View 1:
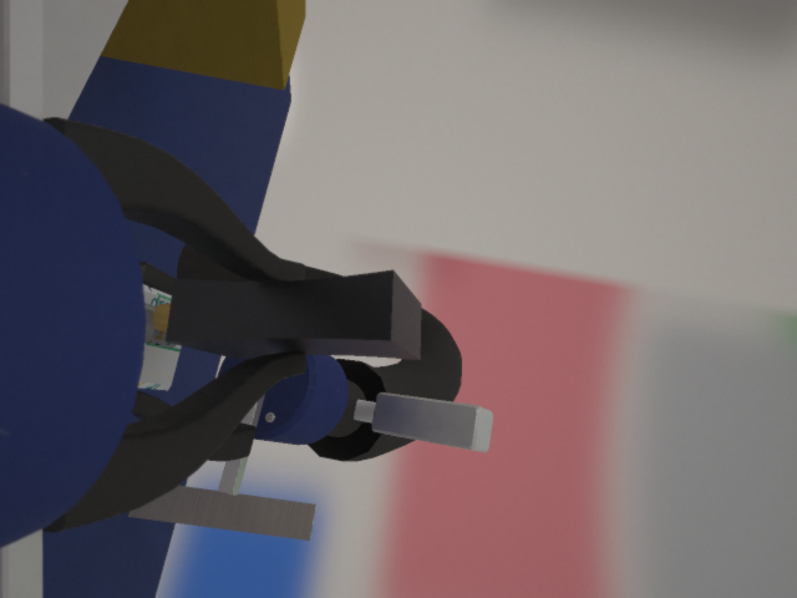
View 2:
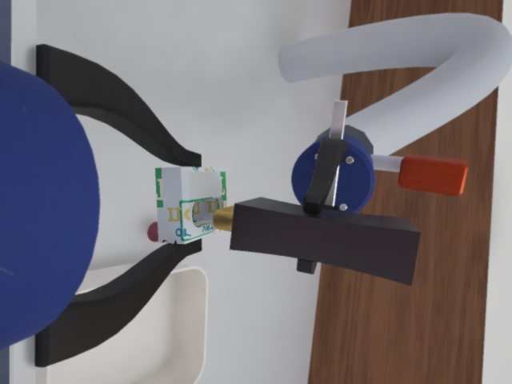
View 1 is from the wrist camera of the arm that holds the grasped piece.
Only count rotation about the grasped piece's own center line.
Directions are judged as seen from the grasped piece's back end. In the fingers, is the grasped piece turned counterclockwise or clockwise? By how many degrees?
clockwise, 12 degrees

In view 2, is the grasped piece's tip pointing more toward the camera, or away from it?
away

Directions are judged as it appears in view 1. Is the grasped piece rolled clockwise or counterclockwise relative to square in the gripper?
clockwise
